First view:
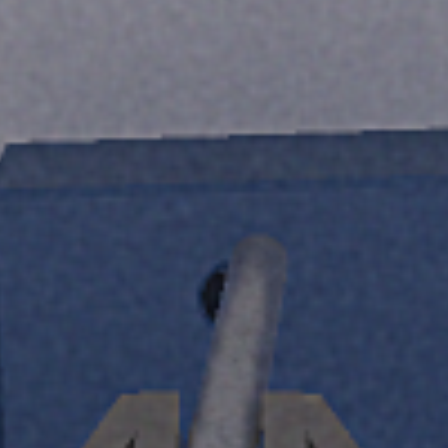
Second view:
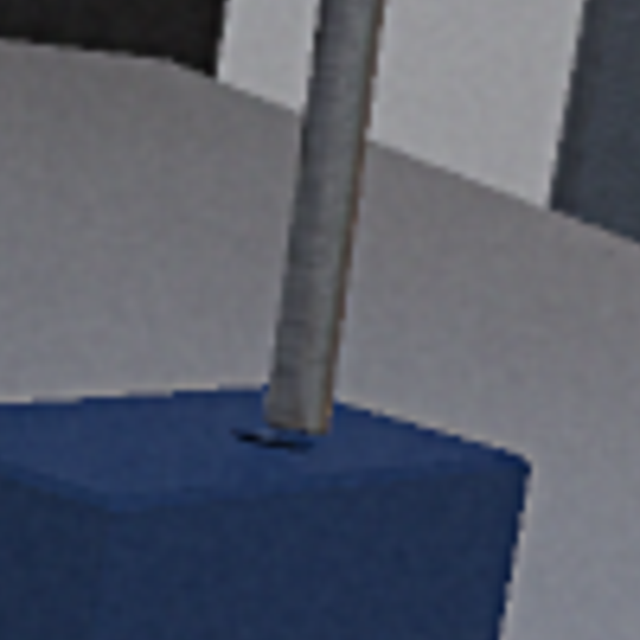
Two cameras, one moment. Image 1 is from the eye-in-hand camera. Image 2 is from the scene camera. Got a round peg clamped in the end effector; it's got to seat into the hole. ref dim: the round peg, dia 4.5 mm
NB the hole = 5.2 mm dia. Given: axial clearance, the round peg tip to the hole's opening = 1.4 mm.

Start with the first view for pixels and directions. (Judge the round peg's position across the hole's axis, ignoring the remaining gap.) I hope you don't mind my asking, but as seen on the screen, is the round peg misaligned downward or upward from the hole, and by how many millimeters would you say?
Upward, 3.2 mm

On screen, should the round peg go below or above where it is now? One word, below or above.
below

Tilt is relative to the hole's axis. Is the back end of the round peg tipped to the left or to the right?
left

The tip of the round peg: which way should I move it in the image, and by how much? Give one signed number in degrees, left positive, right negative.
4°

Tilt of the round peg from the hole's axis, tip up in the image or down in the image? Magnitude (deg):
5° up

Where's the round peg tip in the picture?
(259, 261)

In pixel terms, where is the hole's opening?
(235, 298)

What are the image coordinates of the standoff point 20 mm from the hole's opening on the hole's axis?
(237, 355)

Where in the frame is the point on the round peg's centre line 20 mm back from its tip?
(243, 341)

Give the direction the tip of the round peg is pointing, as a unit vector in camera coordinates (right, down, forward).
[0.07, -0.31, 0.95]

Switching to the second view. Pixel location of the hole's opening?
(272, 439)

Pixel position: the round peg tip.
(295, 431)

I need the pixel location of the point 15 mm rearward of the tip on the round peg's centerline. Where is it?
(325, 208)

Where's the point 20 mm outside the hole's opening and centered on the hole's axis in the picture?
(320, 148)

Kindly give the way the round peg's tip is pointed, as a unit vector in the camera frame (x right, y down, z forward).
[-0.13, 0.99, 0.10]

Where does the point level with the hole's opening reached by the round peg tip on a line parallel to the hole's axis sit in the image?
(292, 451)

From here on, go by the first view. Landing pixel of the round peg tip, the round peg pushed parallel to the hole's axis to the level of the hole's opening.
(259, 257)

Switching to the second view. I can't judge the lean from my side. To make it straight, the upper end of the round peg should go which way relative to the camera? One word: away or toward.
toward

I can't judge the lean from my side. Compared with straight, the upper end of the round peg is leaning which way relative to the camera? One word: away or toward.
away

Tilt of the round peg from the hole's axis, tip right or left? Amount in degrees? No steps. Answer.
2° right

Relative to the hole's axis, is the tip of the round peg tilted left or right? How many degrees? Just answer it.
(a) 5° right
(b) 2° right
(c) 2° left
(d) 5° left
b
